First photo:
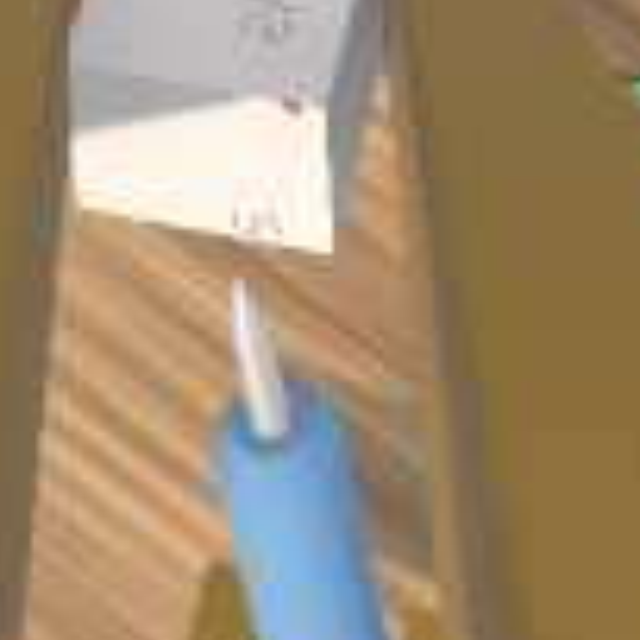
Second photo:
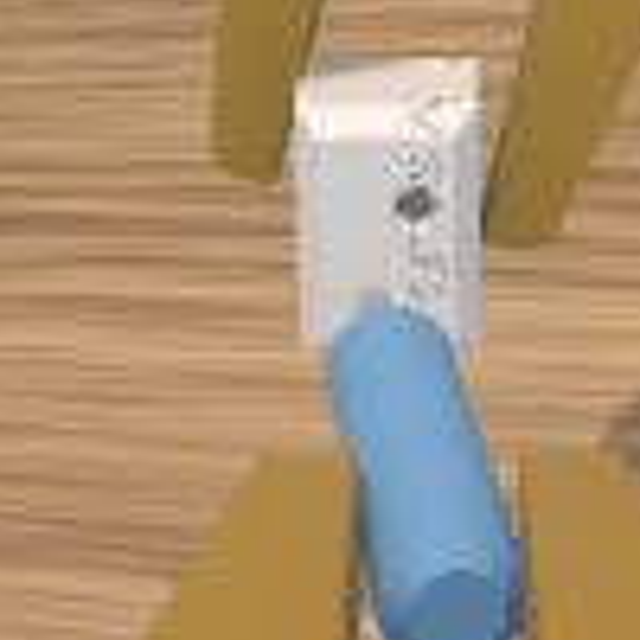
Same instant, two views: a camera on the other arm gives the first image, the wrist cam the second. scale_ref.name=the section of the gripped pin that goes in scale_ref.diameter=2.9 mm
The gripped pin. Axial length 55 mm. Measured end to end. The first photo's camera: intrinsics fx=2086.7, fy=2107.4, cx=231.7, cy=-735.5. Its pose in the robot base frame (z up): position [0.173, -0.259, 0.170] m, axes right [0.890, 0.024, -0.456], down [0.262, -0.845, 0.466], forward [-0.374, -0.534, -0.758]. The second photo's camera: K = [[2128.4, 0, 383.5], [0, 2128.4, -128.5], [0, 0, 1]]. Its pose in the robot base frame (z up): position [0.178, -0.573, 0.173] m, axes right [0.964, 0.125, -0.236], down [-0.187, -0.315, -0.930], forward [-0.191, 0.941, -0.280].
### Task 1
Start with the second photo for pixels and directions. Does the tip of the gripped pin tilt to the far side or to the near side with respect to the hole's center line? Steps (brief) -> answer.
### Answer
Tip at [367, 285]
50 mm back along its center line: [447, 577]
If it were straight, that would be at [350, 616]
The difference has a component of 38.1 px to the near side
At about 13.4 px/mm, that's 38.1 / 13.4 = 2.8 mm
Its back end leans asin(2.8 / 50) = 3° that way, so its tip points to the far side
Answer: Far side
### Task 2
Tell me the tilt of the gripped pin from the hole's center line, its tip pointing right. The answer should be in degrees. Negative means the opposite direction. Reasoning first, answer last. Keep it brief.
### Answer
Tip at [367, 285]
50 mm back along its center line: [447, 577]
If it were straight, that would be at [350, 616]
The difference has a component of 96.3 px right
At about 15.17 px/mm, that's 96.3 / 15.17 = 6.3 mm
Its back end leans asin(6.3 / 50) = 7° that way, so its tip points left
Answer: -7
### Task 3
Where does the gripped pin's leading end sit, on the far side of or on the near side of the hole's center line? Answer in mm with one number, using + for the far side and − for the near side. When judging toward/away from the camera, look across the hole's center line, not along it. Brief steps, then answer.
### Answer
The second photo: tip at [367, 285], hole at [415, 207]
The first photo: tip at [238, 280], hole at [278, 146]
Let g be the gap along the axis, d the offset away from the second photo's camera, and s the offset to the right in the second photo
s ≈ -4.2 mm
In the second photo it looks 6.8 mm out along the axis: 0.4 g + 0.92 d + 0.02 s = 6.8
In the first photo it looks 8.9 mm out along the axis: 0.65 g - 0.74 d + 0.2 s = 8.9
Solving: g = 15.7 mm, d = 0.6 mm
Answer: +0.6
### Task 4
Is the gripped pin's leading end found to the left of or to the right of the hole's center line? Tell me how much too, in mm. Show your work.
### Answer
Tip at [367, 285], hole at [415, 207]
Gap along the axis ≈ 15.8 mm
Pushed straight in, it lands at [371, 213]
Its miss has a component of 43.6 px left
Scale that way ≈ 10.43 px/mm
Offset = 43.6 / 10.43 = 4.2 mm
Answer: Left, 4.2 mm
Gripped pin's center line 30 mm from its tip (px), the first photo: [303, 556]
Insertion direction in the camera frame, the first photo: [-0.07, -0.89, -0.45]
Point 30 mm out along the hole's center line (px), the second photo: [414, 354]
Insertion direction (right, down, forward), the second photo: [0.02, -0.25, 0.97]
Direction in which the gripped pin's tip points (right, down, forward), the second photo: [-0.11, -0.20, 0.97]
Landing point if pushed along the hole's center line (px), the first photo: [223, 130]
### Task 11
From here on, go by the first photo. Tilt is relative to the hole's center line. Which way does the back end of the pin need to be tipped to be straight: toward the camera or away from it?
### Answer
The back end needs to be tipped away from the camera.
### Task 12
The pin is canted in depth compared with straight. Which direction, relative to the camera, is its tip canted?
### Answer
Away from the camera
